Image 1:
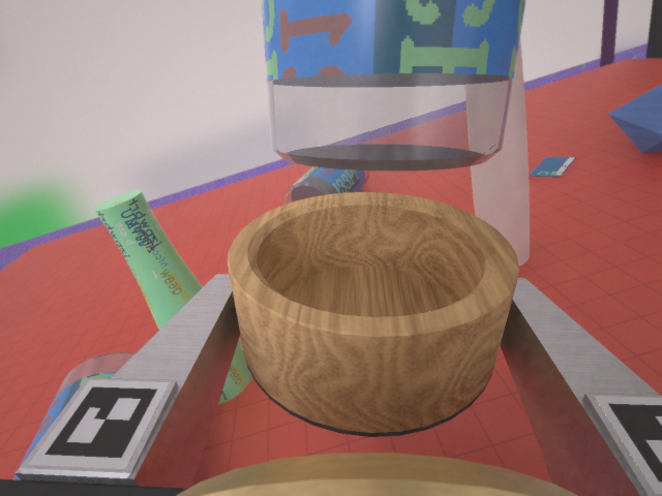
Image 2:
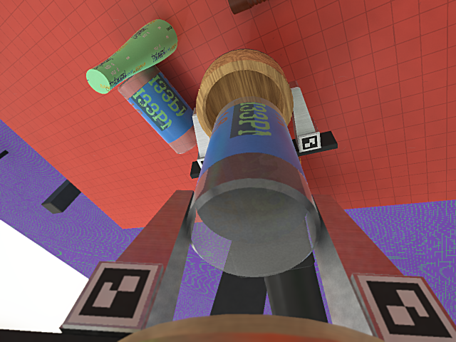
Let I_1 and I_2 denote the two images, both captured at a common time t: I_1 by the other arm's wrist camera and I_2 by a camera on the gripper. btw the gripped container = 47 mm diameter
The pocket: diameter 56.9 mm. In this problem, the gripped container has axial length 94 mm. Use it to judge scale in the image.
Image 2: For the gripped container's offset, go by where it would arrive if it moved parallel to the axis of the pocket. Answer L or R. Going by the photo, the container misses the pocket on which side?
R

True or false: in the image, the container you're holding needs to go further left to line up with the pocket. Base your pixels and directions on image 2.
True

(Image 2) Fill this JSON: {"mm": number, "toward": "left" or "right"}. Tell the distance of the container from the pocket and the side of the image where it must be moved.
{"mm": 2.8, "toward": "left"}

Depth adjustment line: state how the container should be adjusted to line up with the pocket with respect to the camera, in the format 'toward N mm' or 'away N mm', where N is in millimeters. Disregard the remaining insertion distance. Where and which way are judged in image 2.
toward 3.5 mm

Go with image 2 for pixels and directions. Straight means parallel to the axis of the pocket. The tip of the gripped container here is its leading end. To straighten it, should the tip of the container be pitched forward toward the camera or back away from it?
The tip should be pitched forward toward the camera.

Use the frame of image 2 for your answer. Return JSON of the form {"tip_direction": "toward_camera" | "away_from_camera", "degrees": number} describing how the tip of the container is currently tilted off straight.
{"tip_direction": "away_from_camera", "degrees": 8}
